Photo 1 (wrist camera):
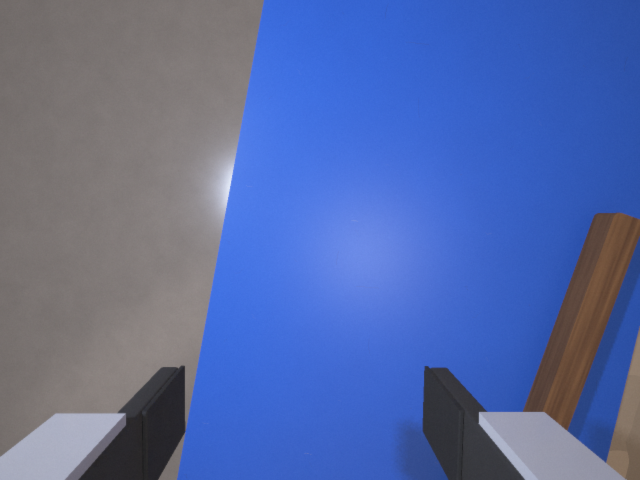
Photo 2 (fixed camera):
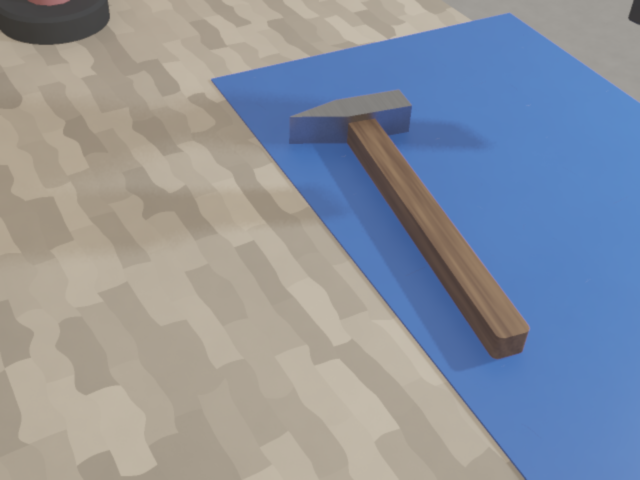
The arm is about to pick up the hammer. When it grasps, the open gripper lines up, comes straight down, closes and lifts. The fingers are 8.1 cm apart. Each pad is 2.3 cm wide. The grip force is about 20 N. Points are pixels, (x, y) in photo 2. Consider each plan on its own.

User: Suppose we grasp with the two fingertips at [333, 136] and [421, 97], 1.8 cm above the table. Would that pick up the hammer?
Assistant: No.

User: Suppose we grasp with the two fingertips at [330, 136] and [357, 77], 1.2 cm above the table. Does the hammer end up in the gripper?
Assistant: Yes

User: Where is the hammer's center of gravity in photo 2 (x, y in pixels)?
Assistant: [367, 131]

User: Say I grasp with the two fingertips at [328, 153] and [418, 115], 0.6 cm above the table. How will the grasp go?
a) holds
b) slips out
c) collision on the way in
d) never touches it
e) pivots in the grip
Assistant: a

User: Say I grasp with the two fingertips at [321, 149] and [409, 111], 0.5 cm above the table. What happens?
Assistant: It's held firmly, and lifts cleanly.

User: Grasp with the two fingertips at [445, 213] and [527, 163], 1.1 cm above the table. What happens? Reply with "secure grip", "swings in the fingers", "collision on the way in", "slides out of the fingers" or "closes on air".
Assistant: collision on the way in

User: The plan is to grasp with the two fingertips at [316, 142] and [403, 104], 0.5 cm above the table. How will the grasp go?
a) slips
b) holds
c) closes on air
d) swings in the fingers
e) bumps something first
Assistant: e

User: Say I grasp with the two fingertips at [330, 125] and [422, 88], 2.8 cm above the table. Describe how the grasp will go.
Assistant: The fingers miss it, and close on air.
